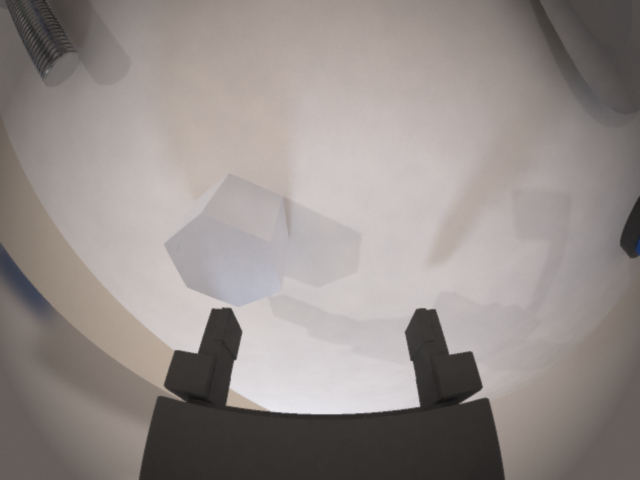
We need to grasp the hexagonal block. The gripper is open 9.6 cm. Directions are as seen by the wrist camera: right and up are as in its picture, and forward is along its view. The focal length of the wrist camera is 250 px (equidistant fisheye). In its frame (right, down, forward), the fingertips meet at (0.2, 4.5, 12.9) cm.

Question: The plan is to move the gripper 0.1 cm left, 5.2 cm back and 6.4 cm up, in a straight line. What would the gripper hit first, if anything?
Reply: The hexagonal block
